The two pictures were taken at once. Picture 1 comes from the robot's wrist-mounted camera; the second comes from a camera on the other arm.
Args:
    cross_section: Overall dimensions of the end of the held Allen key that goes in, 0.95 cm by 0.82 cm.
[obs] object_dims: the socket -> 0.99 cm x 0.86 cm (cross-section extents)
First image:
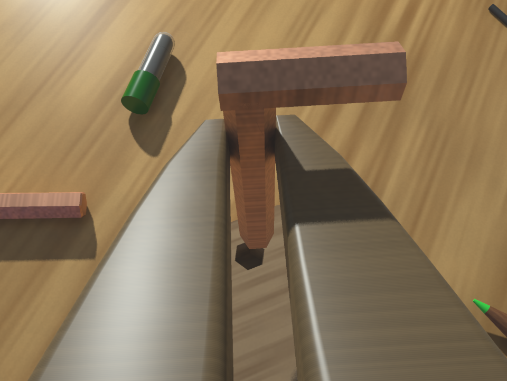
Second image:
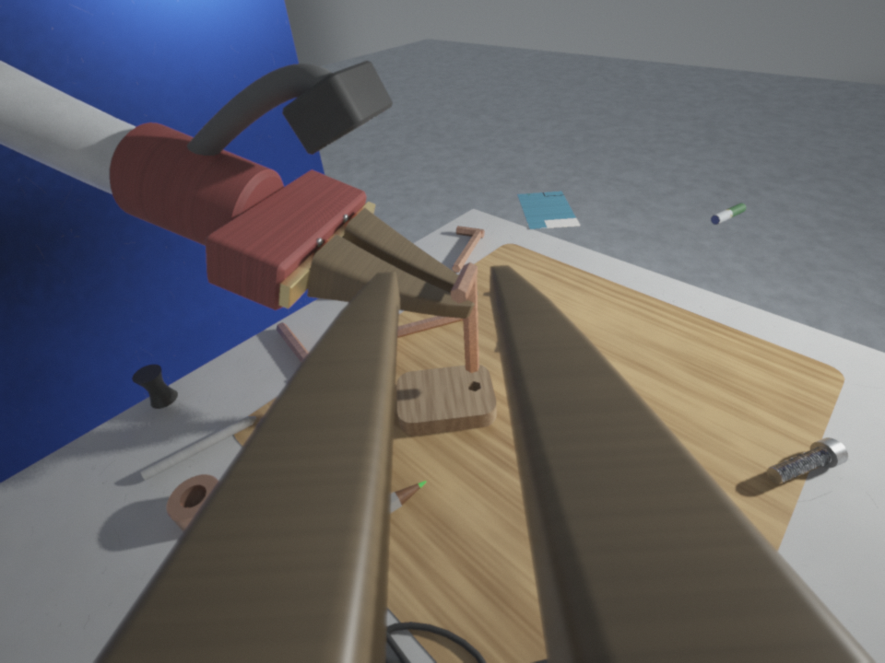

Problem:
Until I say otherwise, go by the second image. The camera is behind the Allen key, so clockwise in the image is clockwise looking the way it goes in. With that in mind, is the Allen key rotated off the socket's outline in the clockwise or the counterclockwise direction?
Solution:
It's rotated off in the clockwise direction.
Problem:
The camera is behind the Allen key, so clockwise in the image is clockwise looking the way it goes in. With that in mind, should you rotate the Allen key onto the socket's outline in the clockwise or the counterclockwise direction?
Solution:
Rotate it in the counterclockwise direction.
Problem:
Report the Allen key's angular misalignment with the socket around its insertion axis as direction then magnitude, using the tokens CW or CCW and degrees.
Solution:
CW 20
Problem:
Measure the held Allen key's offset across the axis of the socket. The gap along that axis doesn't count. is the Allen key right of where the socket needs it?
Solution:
no
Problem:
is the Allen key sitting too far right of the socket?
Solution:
no
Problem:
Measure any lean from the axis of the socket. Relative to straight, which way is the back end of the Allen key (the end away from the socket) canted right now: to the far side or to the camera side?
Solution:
Far side
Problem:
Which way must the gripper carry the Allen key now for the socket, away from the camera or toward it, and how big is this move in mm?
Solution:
Away from the camera, 0.8 mm.
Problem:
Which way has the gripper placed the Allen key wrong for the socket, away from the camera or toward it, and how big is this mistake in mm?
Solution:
Toward the camera, 0.8 mm.
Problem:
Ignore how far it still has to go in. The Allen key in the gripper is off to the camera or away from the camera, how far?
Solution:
To the camera, 0.8 mm.
